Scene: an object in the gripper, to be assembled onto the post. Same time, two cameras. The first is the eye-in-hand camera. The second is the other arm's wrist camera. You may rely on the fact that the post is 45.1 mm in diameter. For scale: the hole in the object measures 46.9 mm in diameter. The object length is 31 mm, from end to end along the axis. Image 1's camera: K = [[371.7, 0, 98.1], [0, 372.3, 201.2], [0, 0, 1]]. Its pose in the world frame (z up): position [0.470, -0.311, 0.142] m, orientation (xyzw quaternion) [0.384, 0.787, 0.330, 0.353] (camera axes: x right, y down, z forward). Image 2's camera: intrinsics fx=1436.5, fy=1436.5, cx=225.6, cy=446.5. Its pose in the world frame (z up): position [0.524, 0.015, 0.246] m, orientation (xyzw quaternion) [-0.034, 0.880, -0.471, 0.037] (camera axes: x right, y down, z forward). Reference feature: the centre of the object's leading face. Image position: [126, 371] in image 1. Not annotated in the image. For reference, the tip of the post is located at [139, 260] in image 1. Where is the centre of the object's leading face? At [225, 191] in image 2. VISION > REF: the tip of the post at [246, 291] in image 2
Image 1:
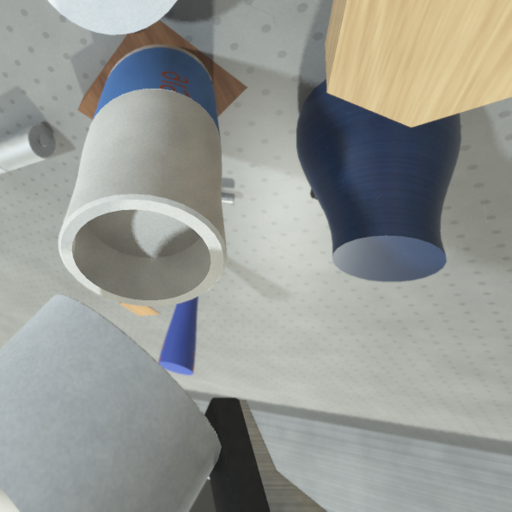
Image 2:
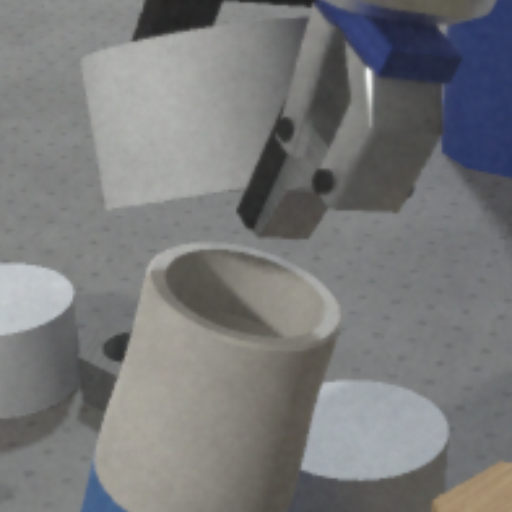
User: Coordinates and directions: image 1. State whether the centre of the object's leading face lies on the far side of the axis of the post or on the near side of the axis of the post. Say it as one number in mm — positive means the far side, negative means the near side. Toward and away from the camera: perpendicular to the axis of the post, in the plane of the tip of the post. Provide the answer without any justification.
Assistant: 12

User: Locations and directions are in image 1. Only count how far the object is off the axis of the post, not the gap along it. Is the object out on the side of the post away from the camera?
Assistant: Yes

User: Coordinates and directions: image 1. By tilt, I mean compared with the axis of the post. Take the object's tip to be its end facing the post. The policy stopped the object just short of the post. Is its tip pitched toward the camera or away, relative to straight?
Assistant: Its tip is pitched toward the camera.
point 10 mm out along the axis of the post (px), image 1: [135, 291]
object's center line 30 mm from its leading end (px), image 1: [34, 489]
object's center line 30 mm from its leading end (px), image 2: [202, 44]
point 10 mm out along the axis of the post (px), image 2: [257, 252]
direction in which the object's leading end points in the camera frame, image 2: [0.16, 0.97, 0.18]
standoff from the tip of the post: 25 mm
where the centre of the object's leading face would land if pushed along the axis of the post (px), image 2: [198, 293]
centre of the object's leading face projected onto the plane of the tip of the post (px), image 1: [136, 286]
